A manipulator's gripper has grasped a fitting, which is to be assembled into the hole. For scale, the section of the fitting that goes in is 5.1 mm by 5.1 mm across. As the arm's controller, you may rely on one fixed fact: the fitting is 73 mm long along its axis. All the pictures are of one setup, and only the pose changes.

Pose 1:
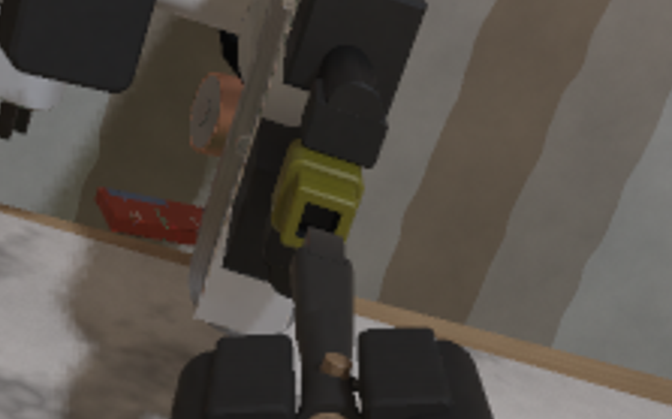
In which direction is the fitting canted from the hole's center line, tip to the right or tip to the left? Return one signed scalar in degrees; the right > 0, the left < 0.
0.0
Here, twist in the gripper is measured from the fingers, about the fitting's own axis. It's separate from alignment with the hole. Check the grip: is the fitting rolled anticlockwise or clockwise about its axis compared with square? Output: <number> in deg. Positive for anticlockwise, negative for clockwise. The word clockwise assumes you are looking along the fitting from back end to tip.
-21.6
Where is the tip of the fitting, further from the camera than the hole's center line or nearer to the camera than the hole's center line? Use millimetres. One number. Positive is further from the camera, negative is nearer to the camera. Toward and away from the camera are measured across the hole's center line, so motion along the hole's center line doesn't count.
0
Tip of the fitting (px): (320, 247)
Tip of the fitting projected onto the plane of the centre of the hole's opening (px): (319, 223)
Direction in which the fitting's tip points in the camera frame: [0.01, -0.39, 0.92]
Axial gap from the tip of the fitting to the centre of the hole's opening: 11 mm

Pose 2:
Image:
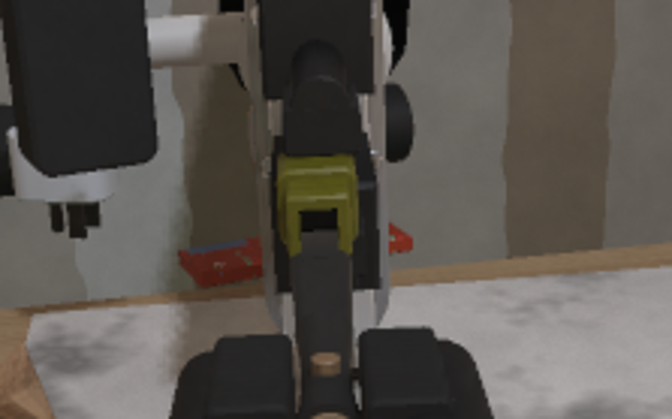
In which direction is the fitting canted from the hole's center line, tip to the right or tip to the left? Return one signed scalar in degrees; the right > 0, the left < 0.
0.0
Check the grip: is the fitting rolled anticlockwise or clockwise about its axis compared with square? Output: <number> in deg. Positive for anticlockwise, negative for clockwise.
0.0
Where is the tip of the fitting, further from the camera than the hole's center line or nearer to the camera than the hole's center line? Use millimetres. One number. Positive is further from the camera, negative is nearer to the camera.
0
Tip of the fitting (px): (320, 247)
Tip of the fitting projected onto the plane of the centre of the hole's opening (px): (319, 227)
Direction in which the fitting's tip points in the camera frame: [0.01, -0.39, 0.92]
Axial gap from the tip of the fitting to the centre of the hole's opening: 9 mm
